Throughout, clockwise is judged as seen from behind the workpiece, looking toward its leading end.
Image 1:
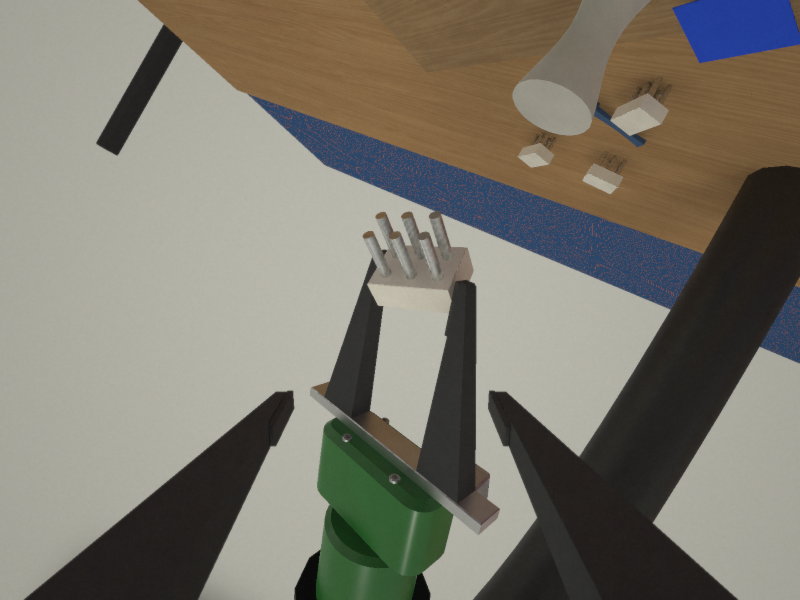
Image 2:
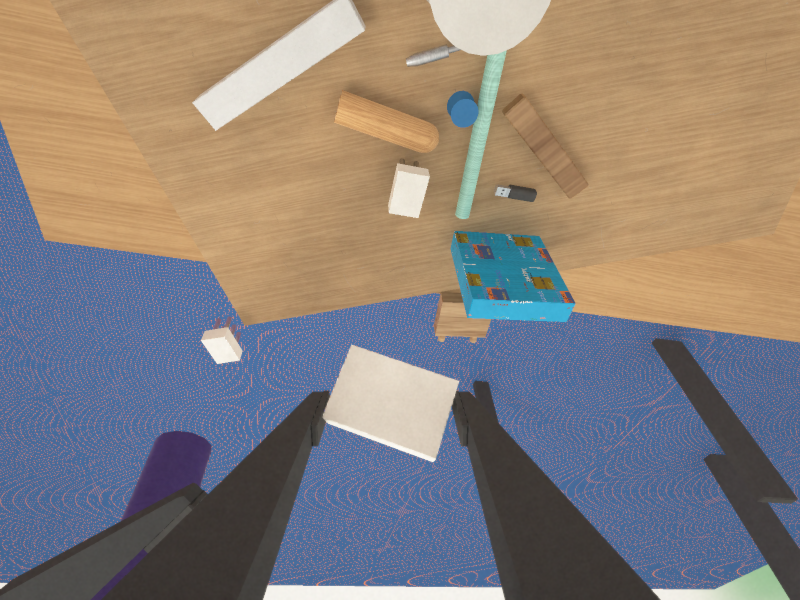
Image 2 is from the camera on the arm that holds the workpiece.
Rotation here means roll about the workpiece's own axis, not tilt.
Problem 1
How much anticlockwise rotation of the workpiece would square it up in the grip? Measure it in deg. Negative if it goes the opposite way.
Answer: 19
